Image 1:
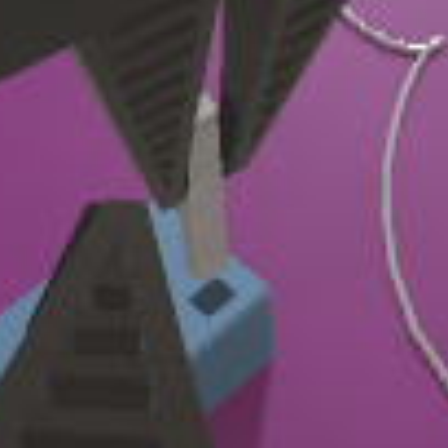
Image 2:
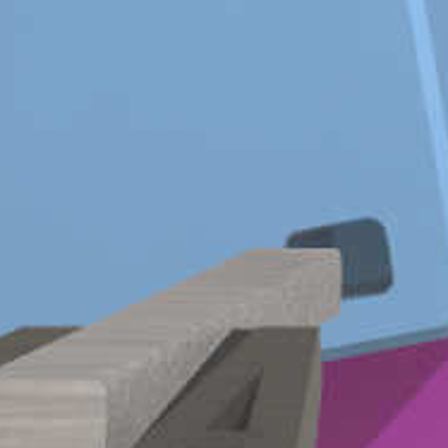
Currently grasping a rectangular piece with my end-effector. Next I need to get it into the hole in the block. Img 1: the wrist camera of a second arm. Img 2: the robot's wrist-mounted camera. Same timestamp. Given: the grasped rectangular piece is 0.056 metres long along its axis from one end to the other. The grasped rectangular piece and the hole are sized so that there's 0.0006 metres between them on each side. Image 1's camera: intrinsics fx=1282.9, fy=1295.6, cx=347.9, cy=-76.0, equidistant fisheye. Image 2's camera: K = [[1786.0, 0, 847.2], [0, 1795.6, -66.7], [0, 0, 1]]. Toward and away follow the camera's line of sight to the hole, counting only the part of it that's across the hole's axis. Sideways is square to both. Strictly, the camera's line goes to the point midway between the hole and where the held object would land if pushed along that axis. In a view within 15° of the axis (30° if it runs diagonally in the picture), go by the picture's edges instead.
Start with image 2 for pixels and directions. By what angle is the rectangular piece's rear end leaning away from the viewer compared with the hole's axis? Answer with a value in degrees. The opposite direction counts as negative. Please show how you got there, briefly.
If it were straight, the rectangular piece would be seen about 17° from end-on
It's seen about 18° from end-on
Its rear end leans 18 - 17 = 1° away from the viewer, so its tip points toward the viewer
Final answer: +1
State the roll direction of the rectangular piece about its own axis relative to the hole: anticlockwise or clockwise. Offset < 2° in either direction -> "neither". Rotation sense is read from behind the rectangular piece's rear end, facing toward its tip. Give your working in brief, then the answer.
Across its tip, its midline runs from (292, 316) to (293, 247)
Matched to the hole, that would run from (299, 316) to (287, 248)
So it's rolled about 11° clockwise
Final answer: clockwise
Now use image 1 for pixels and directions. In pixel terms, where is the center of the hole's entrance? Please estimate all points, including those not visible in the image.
(212, 297)
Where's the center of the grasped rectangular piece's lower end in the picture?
(206, 266)
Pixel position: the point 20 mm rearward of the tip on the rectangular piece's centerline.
(202, 215)
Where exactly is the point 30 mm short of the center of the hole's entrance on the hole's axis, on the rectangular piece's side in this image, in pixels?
(203, 221)
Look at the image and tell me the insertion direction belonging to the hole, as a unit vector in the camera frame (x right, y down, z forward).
[-0.01, 0.78, 0.62]
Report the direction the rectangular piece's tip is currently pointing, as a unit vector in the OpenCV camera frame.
[-0.03, 0.76, 0.65]
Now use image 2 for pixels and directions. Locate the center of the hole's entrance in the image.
(337, 264)
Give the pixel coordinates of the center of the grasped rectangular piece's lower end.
(293, 282)
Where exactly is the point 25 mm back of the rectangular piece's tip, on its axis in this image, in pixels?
(202, 333)
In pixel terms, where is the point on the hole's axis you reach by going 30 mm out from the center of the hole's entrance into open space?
(246, 304)
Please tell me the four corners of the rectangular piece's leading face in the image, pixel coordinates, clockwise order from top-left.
(245, 247), (342, 247), (341, 316), (244, 316)
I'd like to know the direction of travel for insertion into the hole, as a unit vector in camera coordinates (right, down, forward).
[-0.03, 0.07, 1.00]
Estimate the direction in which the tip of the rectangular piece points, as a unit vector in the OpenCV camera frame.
[-0.03, 0.03, 1.00]
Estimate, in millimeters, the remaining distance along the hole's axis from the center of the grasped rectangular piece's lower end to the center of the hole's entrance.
13.5 mm
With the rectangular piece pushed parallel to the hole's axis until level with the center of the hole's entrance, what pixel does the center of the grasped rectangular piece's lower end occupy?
(330, 265)
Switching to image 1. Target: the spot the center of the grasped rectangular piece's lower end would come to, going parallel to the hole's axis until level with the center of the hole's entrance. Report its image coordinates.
(210, 298)
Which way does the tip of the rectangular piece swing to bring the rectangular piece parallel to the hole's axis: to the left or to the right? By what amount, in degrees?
right, 1°
